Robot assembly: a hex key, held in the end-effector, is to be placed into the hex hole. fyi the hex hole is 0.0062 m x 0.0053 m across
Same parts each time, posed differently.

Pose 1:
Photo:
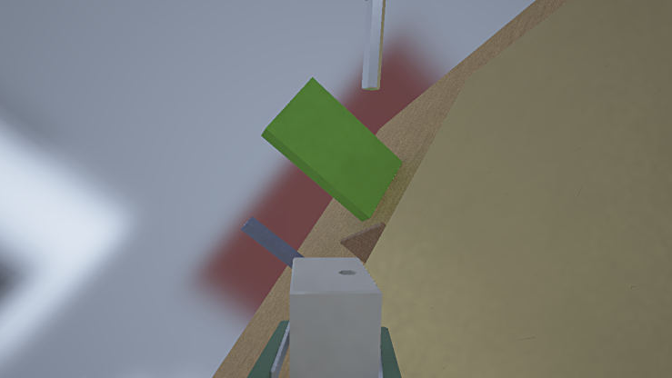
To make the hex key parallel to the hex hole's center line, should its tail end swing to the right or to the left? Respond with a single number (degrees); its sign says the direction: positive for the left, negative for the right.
+2

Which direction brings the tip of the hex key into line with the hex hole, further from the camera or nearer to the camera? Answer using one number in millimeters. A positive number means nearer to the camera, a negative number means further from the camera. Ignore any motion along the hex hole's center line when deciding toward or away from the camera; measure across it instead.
+5.7

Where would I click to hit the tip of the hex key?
(370, 89)

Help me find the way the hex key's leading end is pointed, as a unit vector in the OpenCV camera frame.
[-0.05, 0.97, 0.22]

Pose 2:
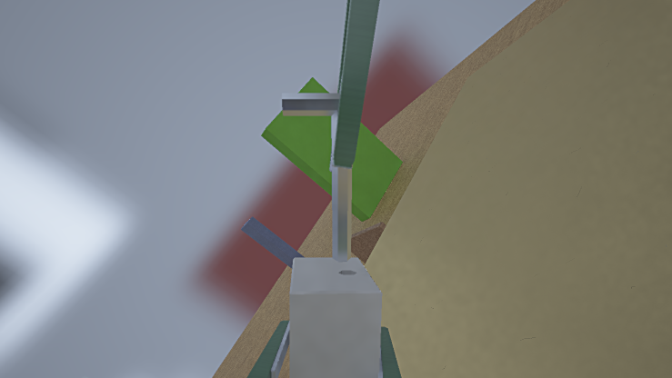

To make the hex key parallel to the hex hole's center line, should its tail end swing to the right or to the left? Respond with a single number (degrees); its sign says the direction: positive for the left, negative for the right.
-1

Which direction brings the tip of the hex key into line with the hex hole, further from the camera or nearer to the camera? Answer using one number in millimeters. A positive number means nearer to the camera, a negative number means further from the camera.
-3.9

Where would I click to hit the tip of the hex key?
(341, 259)

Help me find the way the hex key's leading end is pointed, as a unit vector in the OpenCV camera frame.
[0.00, 0.95, 0.32]

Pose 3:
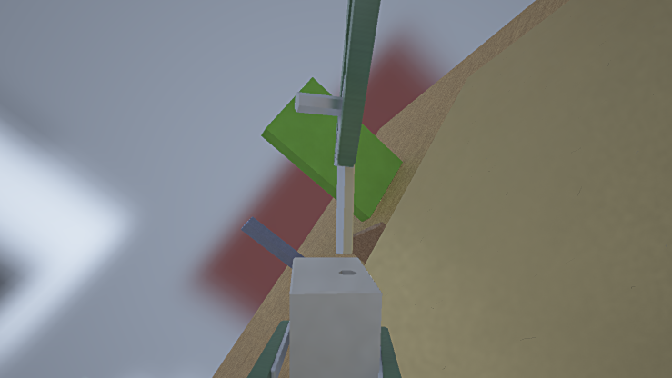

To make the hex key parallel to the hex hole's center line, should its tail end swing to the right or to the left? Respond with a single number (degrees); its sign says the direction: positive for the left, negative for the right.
0

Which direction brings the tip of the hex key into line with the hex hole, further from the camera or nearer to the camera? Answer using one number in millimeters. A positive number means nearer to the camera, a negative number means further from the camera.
-0.1

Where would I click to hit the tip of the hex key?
(344, 253)

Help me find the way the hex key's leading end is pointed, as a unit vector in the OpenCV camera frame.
[-0.02, 0.99, 0.10]

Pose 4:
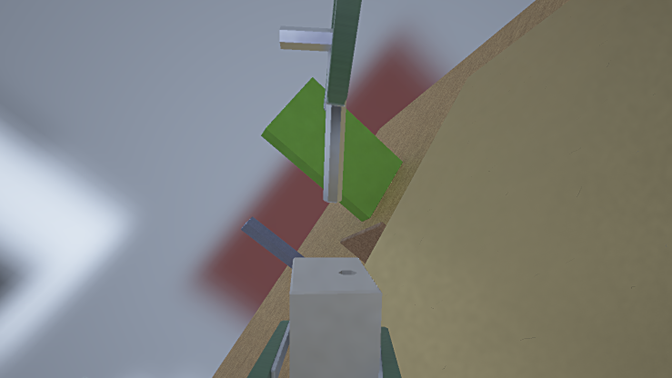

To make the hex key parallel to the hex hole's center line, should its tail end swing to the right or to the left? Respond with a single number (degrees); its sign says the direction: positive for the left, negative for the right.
+1

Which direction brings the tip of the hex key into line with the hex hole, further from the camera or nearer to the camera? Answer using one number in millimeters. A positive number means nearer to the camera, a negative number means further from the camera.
-0.4

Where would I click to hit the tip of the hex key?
(332, 201)

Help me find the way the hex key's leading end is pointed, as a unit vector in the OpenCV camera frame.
[-0.04, 0.95, 0.30]

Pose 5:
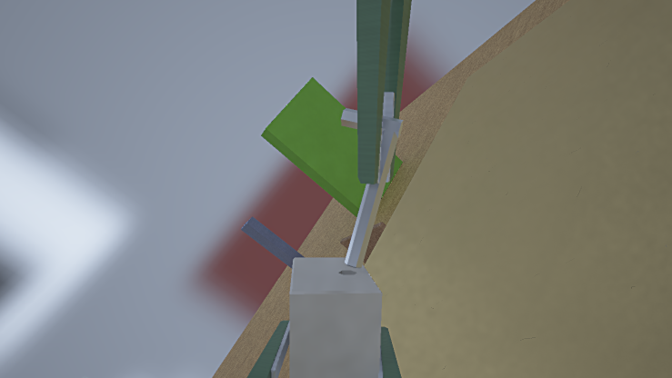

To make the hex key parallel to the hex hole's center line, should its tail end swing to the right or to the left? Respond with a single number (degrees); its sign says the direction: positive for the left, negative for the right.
+14

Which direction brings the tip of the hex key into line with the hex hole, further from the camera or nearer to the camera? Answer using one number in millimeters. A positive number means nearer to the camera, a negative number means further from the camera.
-0.4

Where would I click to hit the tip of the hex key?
(352, 266)

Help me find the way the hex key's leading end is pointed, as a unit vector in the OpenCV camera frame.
[-0.27, 0.96, 0.07]

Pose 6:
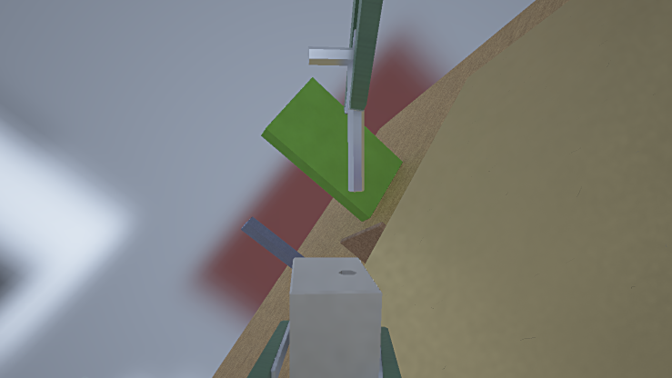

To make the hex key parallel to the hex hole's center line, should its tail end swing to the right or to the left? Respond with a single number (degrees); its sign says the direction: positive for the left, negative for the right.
-2

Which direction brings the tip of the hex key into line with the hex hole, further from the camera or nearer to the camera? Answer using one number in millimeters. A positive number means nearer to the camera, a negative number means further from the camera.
+17.4

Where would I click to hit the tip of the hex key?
(356, 191)

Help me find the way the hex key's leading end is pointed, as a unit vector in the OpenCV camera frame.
[0.01, 0.98, 0.18]

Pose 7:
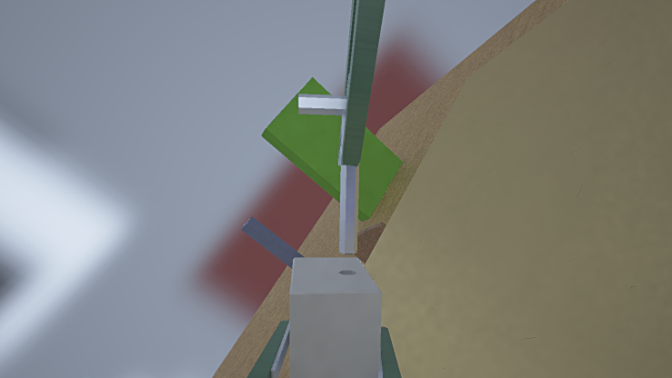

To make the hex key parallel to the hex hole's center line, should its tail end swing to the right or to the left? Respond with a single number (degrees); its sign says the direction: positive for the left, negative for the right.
0

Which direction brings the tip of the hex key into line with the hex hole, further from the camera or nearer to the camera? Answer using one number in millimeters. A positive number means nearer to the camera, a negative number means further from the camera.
0.0

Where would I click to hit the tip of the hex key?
(348, 252)

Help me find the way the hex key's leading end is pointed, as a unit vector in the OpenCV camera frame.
[-0.02, 0.99, 0.14]

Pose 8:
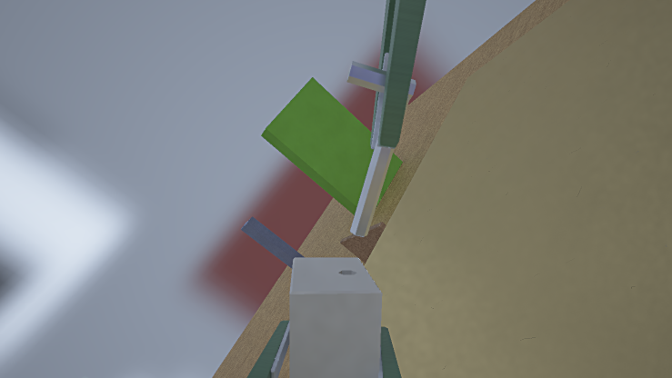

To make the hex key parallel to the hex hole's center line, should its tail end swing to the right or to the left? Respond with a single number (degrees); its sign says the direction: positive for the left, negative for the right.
+15

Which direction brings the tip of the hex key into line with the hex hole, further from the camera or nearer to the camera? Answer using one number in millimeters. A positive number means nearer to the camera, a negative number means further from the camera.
+0.5

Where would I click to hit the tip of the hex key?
(358, 234)

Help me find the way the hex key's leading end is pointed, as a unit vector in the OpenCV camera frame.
[-0.26, 0.93, 0.26]
